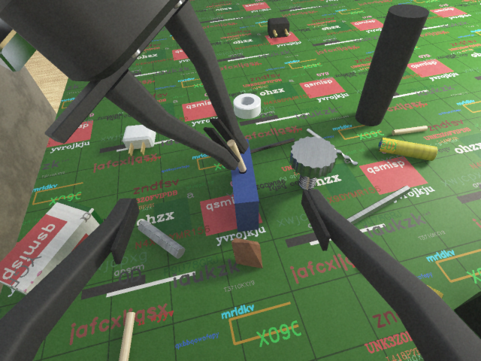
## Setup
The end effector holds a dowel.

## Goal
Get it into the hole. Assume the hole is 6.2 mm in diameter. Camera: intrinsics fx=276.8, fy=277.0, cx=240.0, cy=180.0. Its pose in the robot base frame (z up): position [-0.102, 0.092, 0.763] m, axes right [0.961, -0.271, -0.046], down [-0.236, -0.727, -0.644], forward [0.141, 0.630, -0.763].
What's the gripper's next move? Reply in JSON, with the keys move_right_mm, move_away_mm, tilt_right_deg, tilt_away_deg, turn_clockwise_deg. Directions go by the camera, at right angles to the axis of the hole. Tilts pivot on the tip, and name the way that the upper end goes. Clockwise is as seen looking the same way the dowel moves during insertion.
{"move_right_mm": -0.4, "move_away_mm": -0.6, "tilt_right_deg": 11, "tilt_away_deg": 12, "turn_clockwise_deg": 0}

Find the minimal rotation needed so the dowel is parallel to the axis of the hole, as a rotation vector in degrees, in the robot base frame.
[-9, 13, 0]

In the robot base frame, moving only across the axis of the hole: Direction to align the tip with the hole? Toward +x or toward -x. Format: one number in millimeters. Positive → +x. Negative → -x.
-0.5

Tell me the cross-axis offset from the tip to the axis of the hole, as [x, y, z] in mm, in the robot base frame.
[-0.5, -0.5, 0.0]

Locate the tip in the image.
(242, 169)

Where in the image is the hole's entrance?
(242, 170)

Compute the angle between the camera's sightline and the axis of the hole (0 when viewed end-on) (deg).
42

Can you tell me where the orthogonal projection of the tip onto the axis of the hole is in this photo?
(242, 169)

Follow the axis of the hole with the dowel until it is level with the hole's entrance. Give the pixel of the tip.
(242, 170)

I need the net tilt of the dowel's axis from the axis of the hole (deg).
16
